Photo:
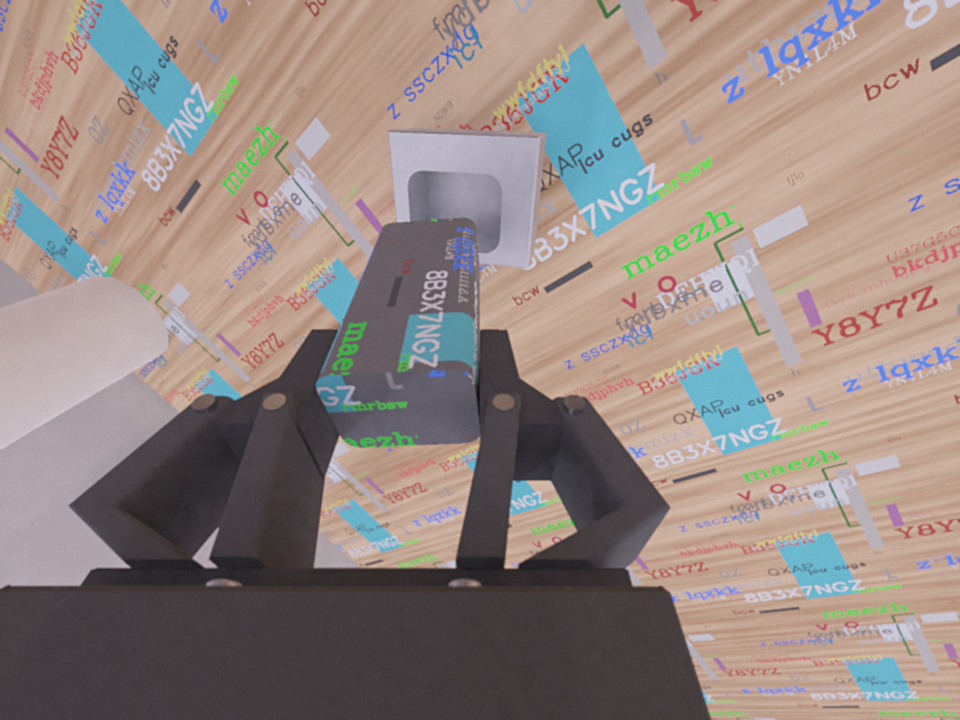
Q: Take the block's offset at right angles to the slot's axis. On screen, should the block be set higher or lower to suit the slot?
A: higher
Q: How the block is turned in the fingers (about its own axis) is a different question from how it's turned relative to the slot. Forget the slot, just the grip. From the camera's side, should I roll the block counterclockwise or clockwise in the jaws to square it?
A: clockwise
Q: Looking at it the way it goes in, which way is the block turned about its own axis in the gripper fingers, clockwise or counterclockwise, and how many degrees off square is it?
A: 4° counterclockwise
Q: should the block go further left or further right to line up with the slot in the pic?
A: further right
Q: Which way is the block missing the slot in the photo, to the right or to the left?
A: It's missing it to the left.
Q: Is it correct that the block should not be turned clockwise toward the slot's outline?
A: No
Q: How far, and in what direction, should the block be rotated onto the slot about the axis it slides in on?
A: 4 degrees clockwise
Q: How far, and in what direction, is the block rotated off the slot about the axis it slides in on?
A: 4 degrees counterclockwise
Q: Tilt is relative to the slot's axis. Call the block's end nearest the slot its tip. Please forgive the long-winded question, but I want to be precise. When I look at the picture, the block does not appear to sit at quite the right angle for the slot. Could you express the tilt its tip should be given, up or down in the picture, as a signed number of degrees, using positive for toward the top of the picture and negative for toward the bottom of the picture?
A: -11°
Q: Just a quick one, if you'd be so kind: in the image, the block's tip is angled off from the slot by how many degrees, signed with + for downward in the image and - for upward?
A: -11°
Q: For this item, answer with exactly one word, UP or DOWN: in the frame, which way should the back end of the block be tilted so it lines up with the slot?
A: UP
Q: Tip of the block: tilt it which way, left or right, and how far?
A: 12° to the right
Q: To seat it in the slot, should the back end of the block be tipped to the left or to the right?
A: left
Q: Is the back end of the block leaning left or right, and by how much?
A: Right, 12°
